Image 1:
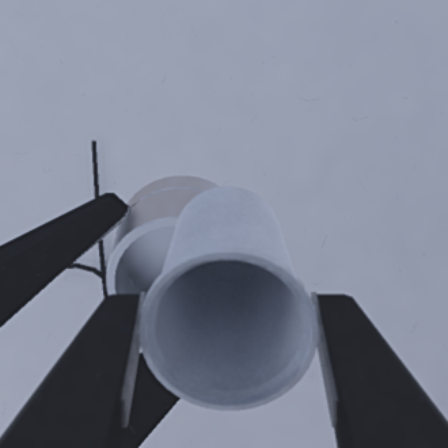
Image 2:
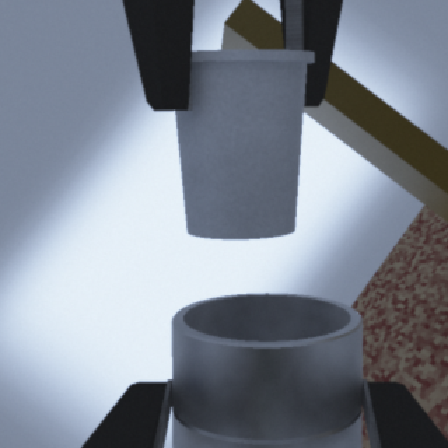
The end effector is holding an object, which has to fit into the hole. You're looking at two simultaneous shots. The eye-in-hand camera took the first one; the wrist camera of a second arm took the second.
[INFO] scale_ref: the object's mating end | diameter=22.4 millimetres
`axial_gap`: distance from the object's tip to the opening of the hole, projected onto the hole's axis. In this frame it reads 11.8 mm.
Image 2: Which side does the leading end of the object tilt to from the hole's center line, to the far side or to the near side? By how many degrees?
near side, 1°
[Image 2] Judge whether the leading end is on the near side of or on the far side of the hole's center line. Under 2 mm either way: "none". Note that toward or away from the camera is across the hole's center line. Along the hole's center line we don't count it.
far side
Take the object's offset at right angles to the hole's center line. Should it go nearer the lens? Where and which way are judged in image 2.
Yes
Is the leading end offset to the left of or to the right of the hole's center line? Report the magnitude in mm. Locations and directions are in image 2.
left, 5 mm
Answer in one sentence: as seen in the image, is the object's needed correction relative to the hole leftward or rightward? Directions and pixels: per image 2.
Its needed correction is rightward.
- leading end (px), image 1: (227, 234)
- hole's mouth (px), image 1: (178, 283)
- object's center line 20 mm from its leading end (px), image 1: (228, 283)
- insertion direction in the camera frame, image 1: [0.02, -0.25, 0.97]
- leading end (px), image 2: (241, 230)
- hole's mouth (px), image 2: (267, 315)
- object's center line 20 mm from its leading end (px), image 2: (239, 133)
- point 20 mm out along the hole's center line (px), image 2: (267, 206)
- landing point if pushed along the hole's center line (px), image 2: (241, 286)
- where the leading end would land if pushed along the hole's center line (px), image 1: (227, 209)
